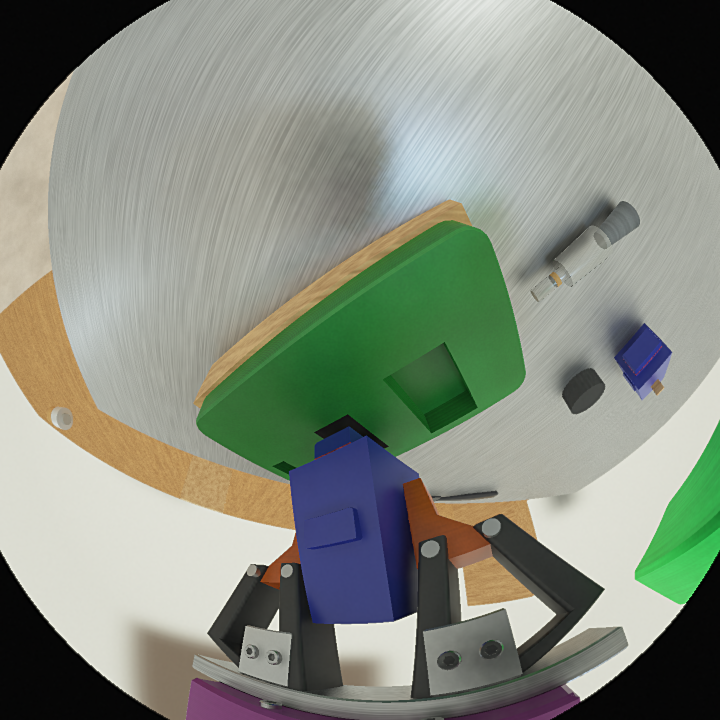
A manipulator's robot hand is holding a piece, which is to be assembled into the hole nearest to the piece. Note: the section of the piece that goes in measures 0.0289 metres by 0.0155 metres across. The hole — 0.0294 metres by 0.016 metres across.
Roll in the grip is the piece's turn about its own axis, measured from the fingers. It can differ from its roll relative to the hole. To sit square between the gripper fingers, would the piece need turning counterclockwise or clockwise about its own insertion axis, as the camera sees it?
Clockwise
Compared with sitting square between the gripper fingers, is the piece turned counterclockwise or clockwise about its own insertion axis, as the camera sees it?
Counterclockwise
